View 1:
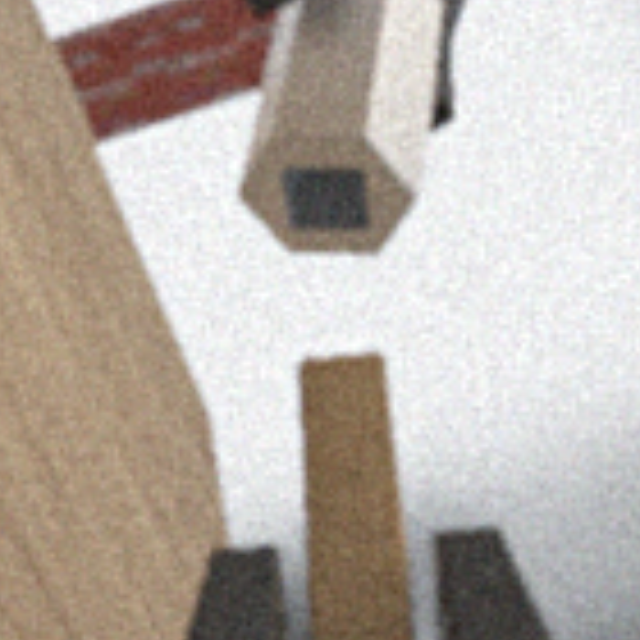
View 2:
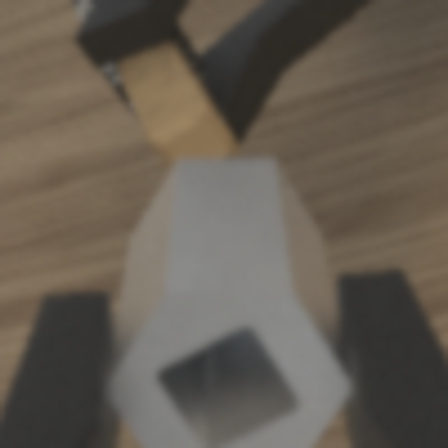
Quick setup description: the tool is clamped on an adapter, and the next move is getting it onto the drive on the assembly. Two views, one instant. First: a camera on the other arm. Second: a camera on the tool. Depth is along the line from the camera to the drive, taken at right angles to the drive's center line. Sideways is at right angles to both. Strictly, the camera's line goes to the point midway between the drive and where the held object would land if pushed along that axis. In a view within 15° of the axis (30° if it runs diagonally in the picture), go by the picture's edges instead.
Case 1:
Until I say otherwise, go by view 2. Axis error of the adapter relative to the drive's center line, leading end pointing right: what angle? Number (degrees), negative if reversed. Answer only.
8

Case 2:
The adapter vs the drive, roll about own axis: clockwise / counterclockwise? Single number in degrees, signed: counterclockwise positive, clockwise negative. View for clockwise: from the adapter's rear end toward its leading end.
-3

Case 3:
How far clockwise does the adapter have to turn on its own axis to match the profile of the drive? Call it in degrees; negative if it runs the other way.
-3

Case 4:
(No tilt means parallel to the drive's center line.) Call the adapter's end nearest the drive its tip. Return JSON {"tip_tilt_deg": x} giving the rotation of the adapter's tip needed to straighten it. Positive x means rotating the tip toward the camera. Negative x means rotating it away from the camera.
{"tip_tilt_deg": 9}

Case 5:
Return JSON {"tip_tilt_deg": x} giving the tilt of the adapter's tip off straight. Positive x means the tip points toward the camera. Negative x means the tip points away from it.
{"tip_tilt_deg": -9}

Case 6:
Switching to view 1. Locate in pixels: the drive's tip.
[342, 370]

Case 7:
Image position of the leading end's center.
[326, 199]

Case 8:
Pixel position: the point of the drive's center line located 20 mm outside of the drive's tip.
[330, 224]

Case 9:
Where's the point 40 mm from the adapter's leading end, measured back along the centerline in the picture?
[360, 6]

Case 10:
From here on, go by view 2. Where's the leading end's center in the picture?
[226, 236]

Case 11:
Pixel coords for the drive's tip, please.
[196, 149]

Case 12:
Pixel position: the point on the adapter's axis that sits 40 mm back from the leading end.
[228, 388]

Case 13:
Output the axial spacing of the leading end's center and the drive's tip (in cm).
2.53 cm

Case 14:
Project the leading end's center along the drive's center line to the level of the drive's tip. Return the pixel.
[187, 158]

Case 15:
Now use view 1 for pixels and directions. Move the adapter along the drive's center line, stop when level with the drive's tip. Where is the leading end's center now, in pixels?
[340, 379]

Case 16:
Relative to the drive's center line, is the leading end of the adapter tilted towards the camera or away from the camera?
towards
